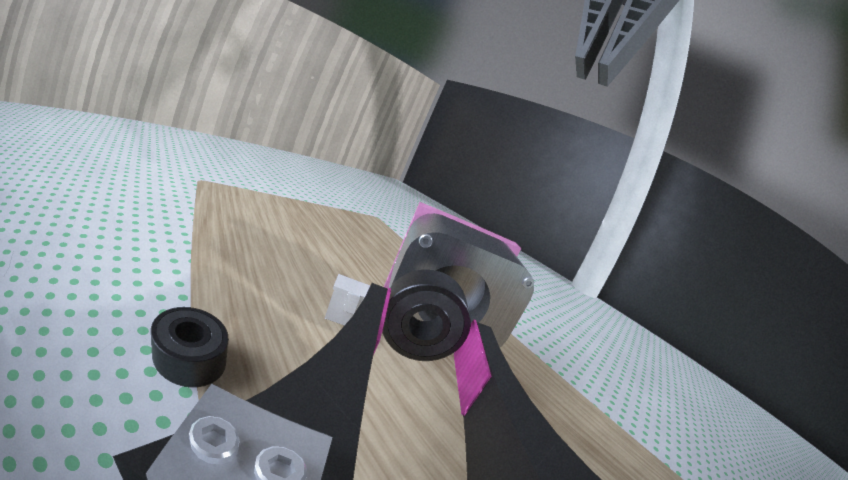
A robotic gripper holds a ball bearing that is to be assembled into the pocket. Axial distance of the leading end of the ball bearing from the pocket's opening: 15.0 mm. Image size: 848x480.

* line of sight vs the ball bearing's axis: 27.4 degrees
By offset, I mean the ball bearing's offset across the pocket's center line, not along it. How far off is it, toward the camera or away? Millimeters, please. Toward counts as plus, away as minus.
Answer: +5.8 mm
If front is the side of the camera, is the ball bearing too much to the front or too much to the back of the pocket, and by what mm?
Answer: Too much to the front, 5.8 mm.
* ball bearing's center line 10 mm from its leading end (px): [425, 320]
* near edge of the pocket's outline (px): [450, 265]
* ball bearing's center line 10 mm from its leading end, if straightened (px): [425, 320]
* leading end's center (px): [425, 307]
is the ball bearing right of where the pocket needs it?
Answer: no
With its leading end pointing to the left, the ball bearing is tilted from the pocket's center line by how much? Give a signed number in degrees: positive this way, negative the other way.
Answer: 0.0
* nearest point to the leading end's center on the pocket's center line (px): [456, 318]
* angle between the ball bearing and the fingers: 0.0 degrees
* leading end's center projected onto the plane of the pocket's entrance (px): [425, 291]
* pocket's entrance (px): [453, 300]
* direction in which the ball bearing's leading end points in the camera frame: [0.00, -0.28, 0.96]
